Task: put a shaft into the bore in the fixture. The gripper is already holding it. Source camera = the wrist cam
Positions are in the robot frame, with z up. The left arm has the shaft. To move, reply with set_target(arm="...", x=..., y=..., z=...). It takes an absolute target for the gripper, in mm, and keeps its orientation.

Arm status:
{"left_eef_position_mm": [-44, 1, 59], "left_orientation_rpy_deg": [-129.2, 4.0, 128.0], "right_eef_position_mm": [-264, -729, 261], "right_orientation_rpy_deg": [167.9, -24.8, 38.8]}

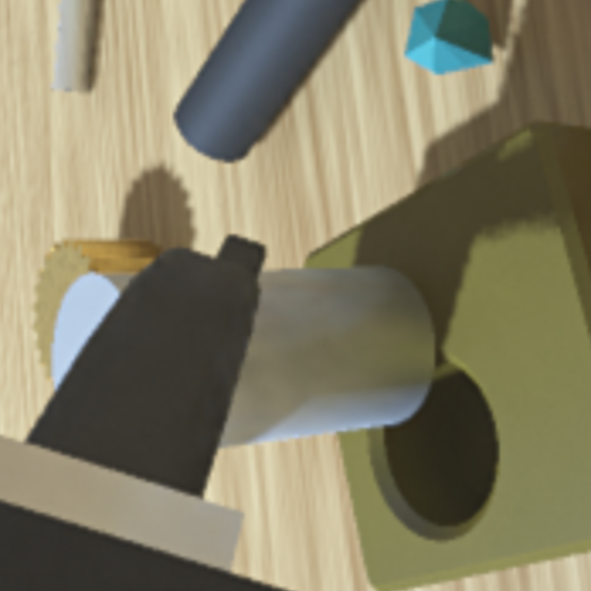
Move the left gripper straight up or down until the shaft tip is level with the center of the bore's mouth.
set_target(arm="left", x=-44, y=1, z=58)
